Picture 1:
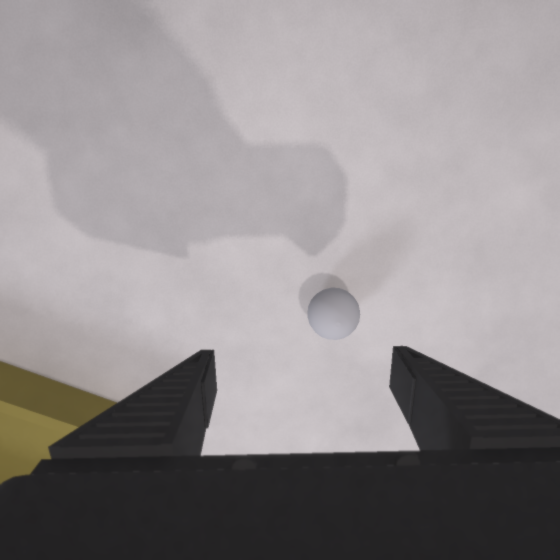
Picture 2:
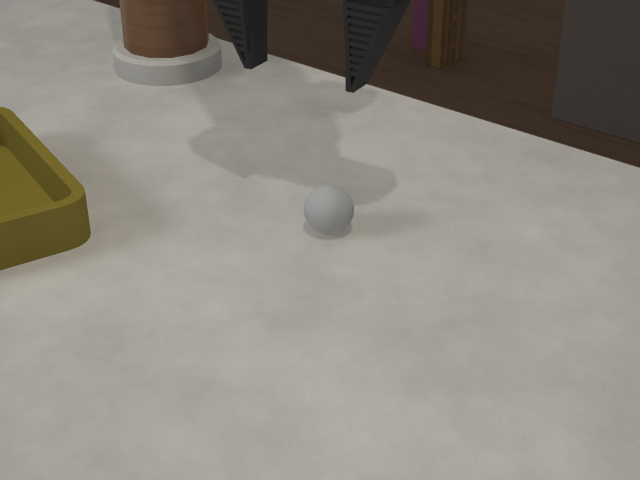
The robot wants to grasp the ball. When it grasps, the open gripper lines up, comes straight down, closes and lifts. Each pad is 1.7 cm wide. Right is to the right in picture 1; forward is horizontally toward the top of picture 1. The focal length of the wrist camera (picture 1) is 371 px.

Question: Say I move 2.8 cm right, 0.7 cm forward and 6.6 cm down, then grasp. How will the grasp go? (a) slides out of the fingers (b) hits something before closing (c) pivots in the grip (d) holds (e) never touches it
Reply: a
